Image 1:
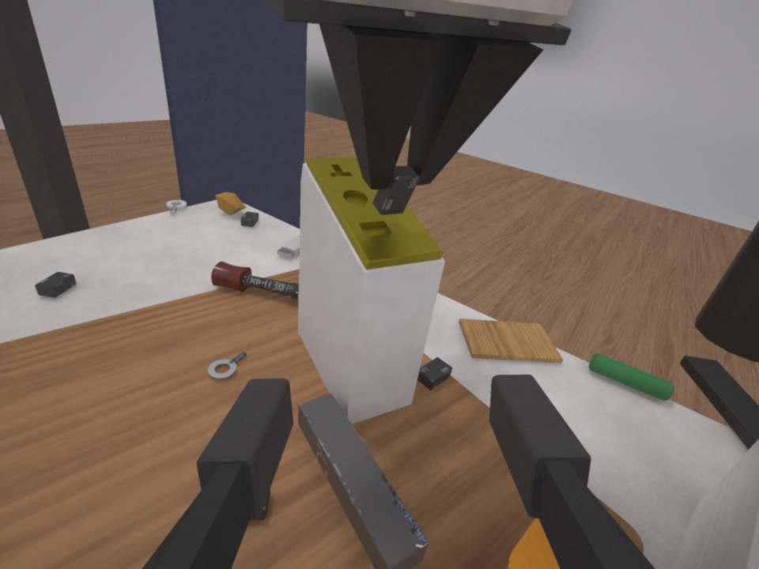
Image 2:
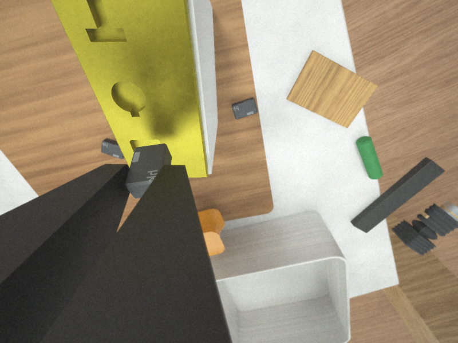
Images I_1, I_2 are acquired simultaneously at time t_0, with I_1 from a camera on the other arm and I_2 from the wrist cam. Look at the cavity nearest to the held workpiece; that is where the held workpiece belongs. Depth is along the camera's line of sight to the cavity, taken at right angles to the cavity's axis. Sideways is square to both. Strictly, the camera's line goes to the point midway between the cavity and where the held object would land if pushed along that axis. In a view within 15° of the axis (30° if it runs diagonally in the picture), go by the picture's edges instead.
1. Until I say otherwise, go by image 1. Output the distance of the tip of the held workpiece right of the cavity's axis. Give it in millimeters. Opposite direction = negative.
3
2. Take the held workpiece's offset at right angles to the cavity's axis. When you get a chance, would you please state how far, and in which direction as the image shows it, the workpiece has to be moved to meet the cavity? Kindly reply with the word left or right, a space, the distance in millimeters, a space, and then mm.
left 3 mm
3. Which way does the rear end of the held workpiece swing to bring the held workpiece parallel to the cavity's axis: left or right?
Left
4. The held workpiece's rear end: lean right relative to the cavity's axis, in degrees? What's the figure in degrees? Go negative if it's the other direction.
6
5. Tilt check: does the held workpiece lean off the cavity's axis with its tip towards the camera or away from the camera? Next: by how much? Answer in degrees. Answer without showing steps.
Away, 1°
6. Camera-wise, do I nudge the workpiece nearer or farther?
nearer
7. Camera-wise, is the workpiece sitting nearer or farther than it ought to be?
farther
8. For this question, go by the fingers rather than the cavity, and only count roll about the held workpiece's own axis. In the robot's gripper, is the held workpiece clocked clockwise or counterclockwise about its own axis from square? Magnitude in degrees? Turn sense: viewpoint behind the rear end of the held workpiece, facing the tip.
Counterclockwise, 5°
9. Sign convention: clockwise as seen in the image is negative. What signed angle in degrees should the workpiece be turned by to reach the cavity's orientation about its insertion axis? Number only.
-5
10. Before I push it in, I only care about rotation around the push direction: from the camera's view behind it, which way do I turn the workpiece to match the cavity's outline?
Clockwise
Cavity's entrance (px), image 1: x=375, y=228
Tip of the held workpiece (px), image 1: x=387, y=209
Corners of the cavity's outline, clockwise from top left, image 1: x=358, y=223, x=384, y=220, x=392, y=233, x=366, y=236
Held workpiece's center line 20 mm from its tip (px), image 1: x=402, y=175
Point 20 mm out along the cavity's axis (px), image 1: x=385, y=194
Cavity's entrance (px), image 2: x=147, y=148
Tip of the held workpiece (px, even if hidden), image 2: x=154, y=151
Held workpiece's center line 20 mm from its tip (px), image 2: x=147, y=186
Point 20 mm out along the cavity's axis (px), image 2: x=135, y=177
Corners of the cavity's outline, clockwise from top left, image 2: x=128, y=140, x=159, y=139, x=164, y=155, x=135, y=156
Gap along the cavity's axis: 8 mm
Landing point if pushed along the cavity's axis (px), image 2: x=158, y=141
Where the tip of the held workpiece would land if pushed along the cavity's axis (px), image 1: x=383, y=222
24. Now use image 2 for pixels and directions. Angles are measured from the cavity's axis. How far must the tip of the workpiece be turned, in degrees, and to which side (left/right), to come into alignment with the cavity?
6 degrees, right
